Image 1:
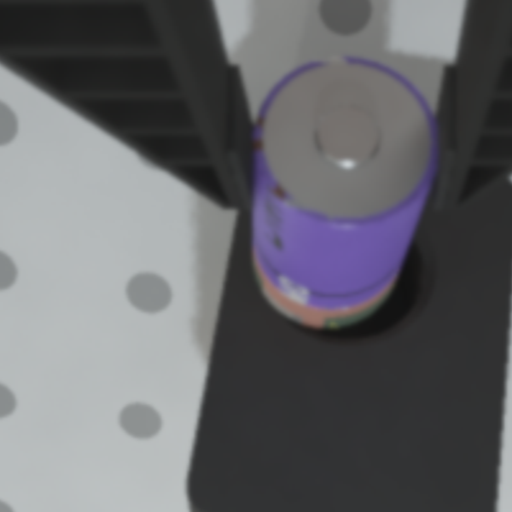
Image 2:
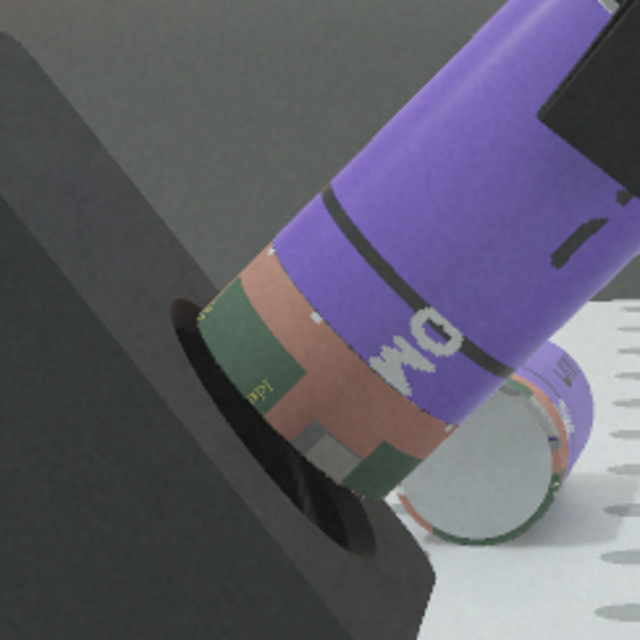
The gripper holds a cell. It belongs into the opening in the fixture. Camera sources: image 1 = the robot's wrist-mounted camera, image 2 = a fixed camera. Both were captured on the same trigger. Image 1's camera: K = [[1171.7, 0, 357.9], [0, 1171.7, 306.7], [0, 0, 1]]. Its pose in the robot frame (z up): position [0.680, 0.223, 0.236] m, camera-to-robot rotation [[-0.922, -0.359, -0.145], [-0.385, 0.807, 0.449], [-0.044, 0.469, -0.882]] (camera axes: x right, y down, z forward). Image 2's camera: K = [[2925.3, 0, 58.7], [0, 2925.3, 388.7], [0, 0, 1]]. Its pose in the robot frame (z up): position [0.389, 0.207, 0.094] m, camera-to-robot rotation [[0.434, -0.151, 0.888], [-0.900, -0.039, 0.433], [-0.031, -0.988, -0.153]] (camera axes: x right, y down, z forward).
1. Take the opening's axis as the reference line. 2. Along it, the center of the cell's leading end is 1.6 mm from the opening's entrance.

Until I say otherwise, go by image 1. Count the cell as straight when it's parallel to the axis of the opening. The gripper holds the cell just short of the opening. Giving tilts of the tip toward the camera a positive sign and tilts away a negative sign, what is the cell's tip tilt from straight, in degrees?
-7°
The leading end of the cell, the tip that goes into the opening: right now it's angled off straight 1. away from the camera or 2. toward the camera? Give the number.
1
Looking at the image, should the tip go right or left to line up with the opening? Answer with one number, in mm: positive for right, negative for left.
4.2
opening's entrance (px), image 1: [348, 263]
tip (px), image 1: [325, 257]
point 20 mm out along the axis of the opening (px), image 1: [358, 210]
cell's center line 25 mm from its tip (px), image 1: [335, 205]
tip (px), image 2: [289, 408]
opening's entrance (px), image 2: [274, 427]
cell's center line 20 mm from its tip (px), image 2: [431, 267]
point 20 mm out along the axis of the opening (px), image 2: [435, 303]
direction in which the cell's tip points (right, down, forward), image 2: [-0.67, 0.69, 0.26]
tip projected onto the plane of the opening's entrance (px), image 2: [277, 417]
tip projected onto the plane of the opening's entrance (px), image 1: [325, 261]
